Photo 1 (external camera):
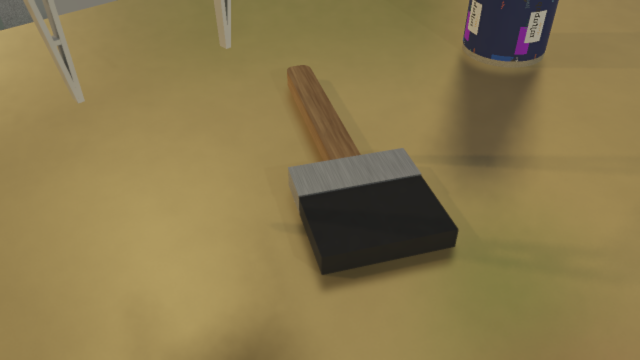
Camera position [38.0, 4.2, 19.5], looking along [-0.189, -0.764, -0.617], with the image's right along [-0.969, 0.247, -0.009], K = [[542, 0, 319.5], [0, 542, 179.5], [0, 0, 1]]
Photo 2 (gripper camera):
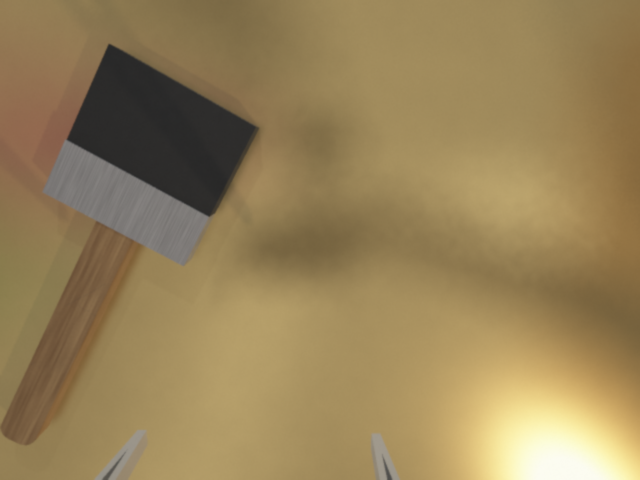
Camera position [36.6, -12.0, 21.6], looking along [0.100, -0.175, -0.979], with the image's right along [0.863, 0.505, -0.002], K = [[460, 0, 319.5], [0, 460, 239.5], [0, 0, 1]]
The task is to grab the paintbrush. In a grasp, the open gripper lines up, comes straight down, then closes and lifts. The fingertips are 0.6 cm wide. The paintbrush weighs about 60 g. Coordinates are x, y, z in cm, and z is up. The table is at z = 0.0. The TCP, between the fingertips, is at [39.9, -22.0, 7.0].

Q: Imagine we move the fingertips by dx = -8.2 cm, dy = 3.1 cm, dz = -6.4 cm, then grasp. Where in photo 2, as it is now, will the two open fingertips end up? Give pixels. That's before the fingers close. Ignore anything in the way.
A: [68, 220] and [241, 222]

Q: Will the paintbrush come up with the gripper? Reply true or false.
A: true

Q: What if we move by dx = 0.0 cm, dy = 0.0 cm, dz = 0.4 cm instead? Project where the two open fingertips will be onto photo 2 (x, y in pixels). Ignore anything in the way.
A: [142, 444] and [372, 447]

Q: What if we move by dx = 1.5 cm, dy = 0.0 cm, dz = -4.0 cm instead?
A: [210, 397] and [390, 399]
